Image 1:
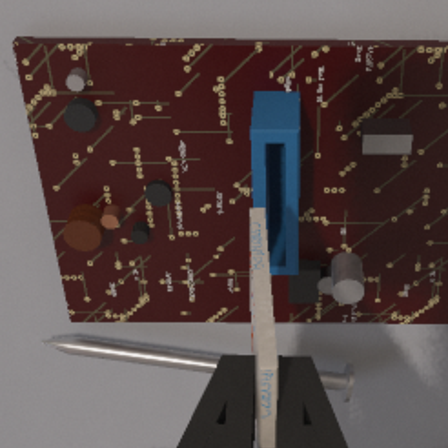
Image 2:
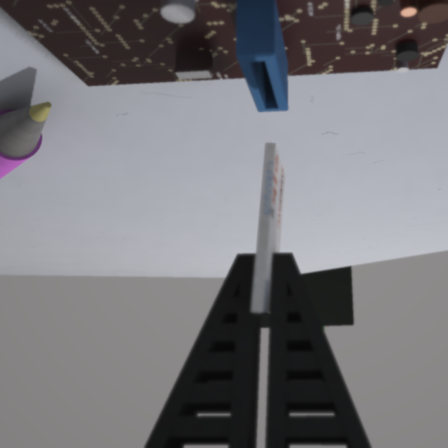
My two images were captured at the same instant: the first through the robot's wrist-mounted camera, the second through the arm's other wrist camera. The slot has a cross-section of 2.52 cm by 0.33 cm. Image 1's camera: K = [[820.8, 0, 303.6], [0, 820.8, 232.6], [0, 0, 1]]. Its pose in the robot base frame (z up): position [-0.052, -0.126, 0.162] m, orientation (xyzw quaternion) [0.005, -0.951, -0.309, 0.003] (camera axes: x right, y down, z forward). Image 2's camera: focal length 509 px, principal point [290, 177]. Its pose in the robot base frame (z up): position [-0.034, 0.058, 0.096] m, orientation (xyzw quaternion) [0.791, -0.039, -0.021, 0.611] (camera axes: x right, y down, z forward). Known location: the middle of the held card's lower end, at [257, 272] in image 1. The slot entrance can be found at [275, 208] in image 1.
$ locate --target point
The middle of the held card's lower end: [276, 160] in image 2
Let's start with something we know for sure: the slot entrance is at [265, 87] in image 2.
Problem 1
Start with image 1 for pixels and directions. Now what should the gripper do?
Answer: Swing the held card's back end 5° left, pivoting on its leading end. Shift the held card 2 mm right. Then slide it straight in.
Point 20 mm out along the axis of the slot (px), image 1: [272, 283]
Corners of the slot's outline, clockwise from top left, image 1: [264, 143], [285, 143], [285, 266], [267, 266]
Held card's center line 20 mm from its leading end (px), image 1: [263, 367]
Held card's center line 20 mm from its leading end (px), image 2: [269, 252]
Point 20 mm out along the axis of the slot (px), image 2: [265, 173]
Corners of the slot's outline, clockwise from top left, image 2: [248, 61], [264, 61], [278, 108], [265, 109]
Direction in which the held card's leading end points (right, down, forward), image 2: [0.07, -0.97, 0.25]
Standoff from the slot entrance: 17 mm
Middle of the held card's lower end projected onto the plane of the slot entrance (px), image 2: [275, 86]
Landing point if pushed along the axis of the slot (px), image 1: [261, 208]
